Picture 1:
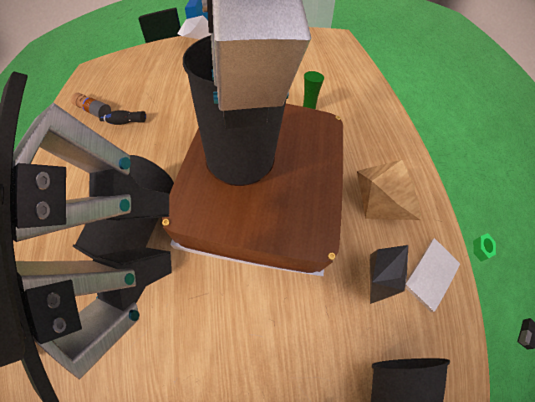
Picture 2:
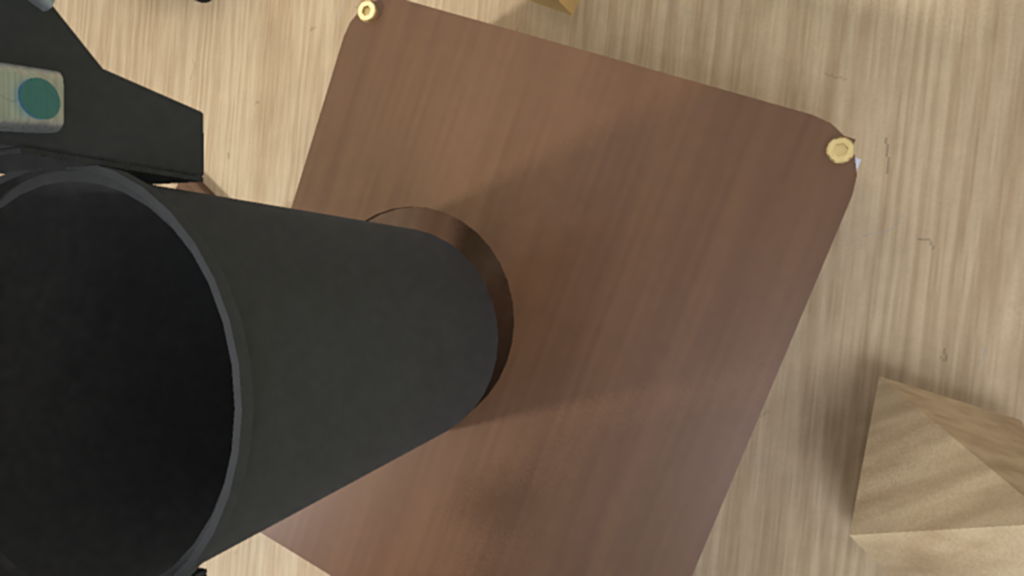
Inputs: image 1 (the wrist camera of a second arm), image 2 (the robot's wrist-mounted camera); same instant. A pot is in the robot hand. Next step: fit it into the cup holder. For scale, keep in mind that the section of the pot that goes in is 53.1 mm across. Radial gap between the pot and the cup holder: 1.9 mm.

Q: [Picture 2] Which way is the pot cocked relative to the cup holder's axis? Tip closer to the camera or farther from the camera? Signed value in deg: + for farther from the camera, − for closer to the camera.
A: 0
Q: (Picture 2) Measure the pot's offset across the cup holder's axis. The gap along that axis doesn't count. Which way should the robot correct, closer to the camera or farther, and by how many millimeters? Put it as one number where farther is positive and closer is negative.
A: -1 mm
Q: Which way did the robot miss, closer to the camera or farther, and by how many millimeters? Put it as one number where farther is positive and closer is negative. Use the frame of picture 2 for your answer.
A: +1 mm
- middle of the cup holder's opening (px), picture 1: [239, 155]
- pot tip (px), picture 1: [240, 155]
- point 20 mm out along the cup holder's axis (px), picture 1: [239, 139]
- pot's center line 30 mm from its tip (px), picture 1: [239, 129]
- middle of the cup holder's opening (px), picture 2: [409, 318]
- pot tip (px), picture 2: [398, 335]
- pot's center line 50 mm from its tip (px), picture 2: [263, 357]
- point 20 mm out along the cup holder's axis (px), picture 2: [367, 323]
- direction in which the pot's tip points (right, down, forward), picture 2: [0.35, -0.02, 0.94]
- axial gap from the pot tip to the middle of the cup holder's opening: 0.5 cm
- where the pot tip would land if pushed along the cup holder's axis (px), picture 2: [408, 333]
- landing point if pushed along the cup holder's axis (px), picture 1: [240, 159]
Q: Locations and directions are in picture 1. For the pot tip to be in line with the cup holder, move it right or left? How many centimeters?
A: 0.0 cm
